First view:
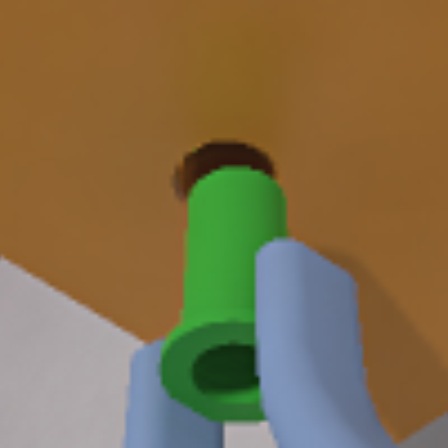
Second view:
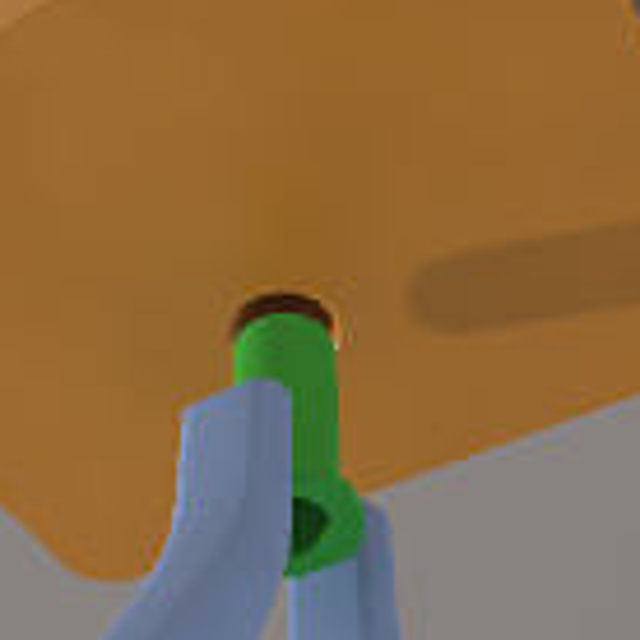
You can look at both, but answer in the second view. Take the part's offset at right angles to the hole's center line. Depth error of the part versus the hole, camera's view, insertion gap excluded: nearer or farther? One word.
nearer
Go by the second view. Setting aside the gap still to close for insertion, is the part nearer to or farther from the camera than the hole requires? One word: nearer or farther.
nearer
